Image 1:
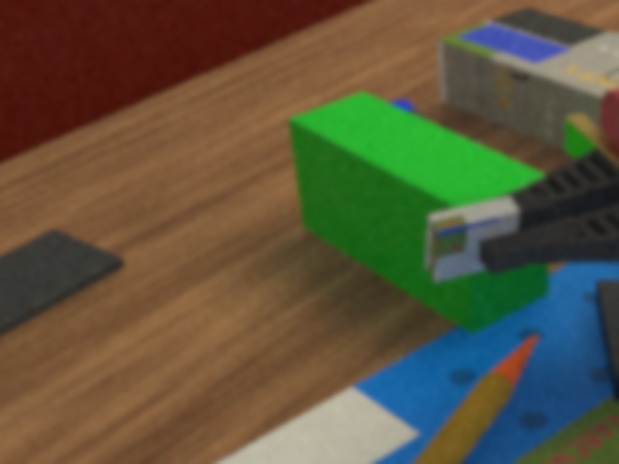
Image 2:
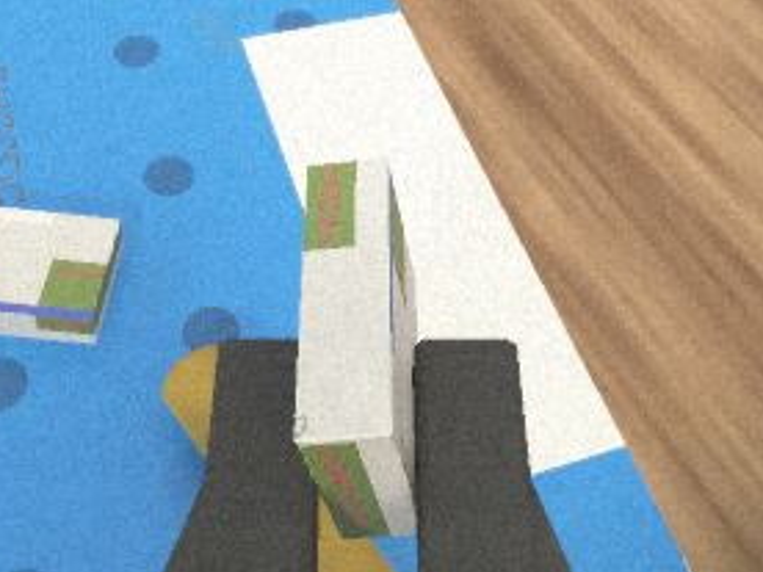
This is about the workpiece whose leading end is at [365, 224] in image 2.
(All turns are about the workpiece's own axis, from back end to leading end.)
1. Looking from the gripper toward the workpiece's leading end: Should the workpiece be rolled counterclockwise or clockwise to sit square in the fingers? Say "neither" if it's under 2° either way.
Clockwise
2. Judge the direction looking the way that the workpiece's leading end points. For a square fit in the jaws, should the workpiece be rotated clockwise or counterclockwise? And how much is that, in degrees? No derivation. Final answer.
Clockwise, 9°
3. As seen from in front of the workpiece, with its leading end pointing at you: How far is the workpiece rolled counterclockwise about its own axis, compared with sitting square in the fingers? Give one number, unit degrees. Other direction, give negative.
-9
